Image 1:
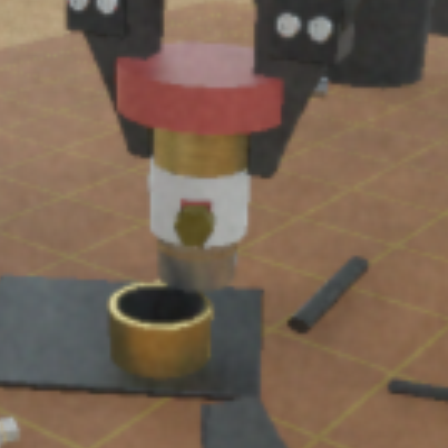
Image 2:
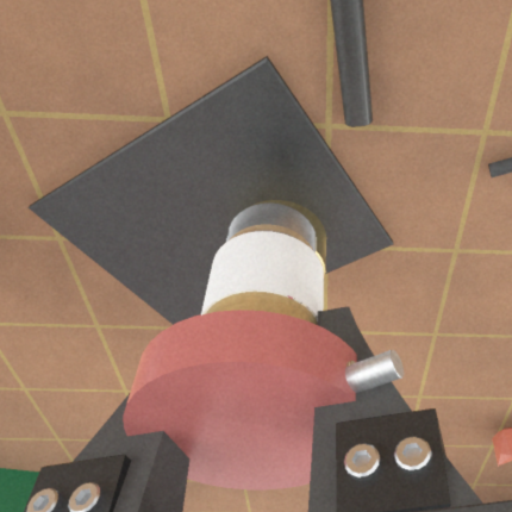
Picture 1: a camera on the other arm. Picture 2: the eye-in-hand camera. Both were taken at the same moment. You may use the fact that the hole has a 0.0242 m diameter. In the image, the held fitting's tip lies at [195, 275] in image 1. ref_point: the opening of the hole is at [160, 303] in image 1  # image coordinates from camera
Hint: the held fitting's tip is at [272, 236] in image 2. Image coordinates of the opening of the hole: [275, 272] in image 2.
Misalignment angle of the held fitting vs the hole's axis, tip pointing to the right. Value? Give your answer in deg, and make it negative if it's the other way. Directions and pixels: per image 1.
-1.0

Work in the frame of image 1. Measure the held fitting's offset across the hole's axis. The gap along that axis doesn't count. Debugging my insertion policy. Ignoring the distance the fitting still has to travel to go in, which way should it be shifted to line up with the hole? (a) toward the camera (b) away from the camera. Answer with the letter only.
a

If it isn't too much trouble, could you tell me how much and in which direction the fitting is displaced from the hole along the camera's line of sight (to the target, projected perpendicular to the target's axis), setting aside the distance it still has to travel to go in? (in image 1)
12.8 mm away from the camera
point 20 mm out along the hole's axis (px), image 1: [160, 237]
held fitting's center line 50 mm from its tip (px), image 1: [203, 104]
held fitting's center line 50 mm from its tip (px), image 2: [255, 390]
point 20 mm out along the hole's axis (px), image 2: [269, 323]
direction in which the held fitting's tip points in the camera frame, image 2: [-0.02, -0.72, 0.70]
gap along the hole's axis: 3.1 mm
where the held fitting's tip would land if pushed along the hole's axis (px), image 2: [273, 229]
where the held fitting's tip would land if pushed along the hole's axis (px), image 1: [195, 284]

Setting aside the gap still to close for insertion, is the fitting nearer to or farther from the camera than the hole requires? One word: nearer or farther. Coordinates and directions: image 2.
nearer
